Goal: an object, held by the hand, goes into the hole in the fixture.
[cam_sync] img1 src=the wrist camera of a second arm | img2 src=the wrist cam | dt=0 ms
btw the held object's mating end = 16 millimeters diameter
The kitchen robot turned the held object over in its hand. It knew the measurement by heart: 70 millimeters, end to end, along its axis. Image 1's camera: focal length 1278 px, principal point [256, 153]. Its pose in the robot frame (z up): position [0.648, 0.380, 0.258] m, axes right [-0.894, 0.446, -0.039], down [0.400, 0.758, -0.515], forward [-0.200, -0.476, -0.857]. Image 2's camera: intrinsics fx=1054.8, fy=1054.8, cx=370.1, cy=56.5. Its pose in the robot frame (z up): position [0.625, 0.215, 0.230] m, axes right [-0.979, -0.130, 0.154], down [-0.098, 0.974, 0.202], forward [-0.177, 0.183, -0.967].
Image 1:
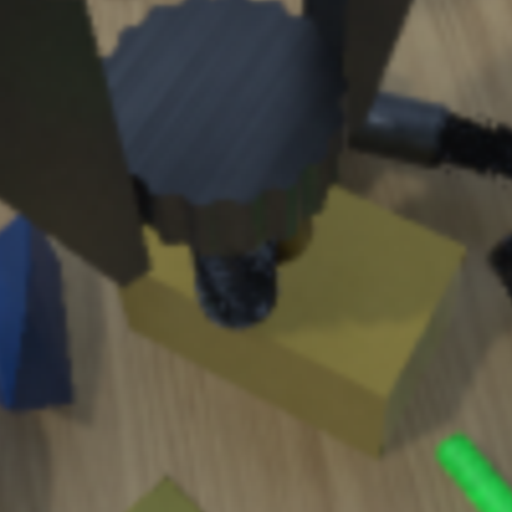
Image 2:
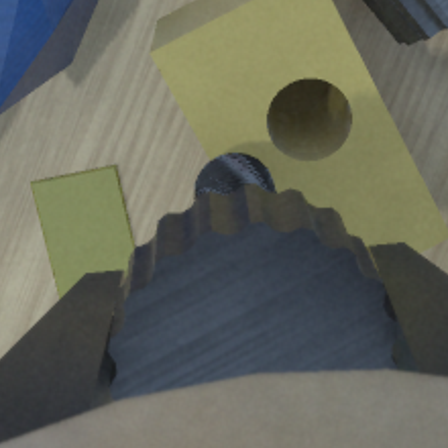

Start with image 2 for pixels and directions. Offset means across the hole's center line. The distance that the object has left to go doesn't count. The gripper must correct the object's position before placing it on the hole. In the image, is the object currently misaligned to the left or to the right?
To the left
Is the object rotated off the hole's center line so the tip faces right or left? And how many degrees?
1° left
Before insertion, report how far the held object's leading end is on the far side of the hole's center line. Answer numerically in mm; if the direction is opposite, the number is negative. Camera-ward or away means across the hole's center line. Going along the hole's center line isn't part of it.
8
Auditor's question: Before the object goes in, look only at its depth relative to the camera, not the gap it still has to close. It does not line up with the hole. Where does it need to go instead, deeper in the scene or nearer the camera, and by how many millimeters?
Nearer the camera, 8 mm
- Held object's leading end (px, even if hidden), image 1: [237, 294]
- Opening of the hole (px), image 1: [271, 227]
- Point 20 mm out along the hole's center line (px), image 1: [268, 179]
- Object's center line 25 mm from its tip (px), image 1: [232, 234]
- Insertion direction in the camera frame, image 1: [0.04, 0.51, 0.86]
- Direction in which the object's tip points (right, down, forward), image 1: [0.03, 0.52, 0.85]
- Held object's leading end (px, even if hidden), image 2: [234, 189]
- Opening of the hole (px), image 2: [309, 120]
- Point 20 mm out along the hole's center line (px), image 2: [320, 148]
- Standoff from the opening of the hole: 7 mm
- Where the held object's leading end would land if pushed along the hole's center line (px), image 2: [233, 177]
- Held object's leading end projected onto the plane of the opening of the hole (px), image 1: [239, 309]
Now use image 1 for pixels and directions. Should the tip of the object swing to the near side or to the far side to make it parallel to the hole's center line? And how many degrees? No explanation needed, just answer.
0°
